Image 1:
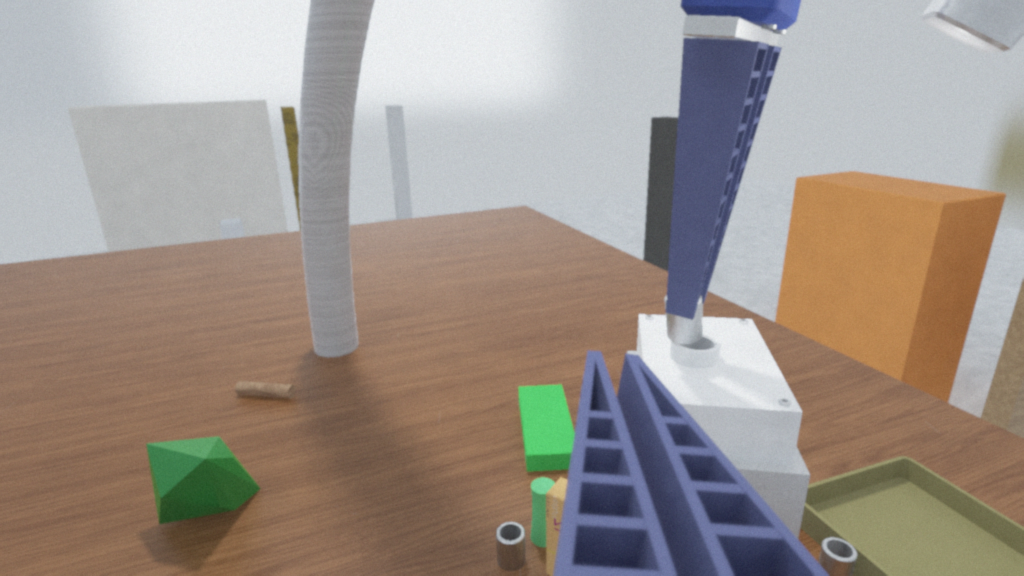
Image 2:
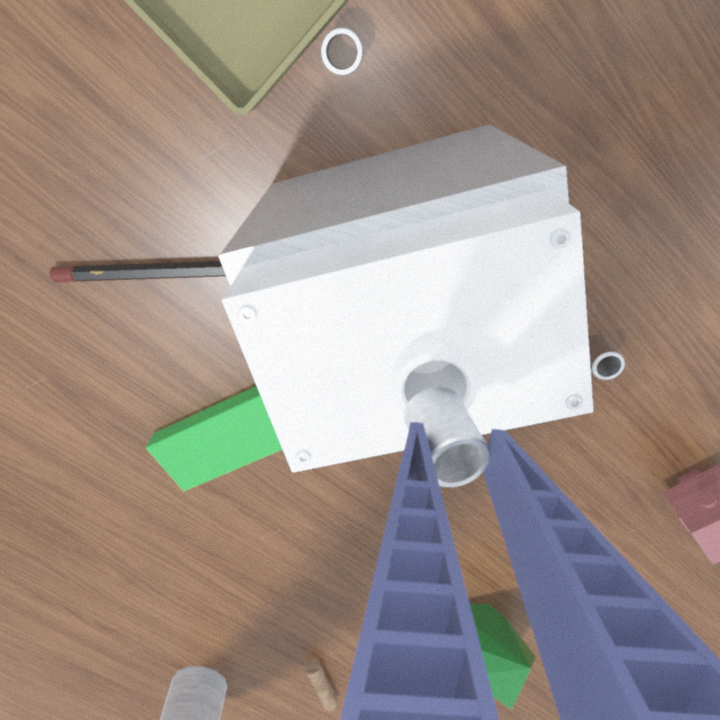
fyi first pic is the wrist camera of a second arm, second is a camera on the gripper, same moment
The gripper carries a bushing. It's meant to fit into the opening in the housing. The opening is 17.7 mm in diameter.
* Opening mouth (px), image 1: (695, 341)
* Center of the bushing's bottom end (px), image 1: (684, 334)
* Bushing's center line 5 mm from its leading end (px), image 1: (684, 325)
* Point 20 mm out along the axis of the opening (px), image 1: (699, 303)
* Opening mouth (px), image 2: (435, 389)
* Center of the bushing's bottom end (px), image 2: (433, 411)
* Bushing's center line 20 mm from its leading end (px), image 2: (457, 461)
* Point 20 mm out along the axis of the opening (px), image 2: (444, 432)
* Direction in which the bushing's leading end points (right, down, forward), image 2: [-0.19, -0.54, 0.82]
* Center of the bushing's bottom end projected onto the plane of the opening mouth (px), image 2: (432, 406)
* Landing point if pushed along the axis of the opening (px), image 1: (684, 338)
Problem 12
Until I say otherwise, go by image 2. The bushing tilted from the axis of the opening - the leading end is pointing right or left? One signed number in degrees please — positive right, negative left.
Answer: -10
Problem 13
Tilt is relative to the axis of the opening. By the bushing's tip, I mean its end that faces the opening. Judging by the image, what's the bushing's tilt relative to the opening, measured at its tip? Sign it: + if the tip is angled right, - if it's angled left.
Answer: -10°
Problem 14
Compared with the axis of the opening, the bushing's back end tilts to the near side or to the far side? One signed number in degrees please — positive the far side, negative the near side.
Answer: +7
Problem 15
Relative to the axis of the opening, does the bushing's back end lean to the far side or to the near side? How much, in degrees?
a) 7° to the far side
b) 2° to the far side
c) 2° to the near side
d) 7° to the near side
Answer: a
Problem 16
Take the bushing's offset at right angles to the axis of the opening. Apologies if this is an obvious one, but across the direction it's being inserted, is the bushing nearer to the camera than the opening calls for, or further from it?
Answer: further
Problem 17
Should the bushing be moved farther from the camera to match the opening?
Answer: No
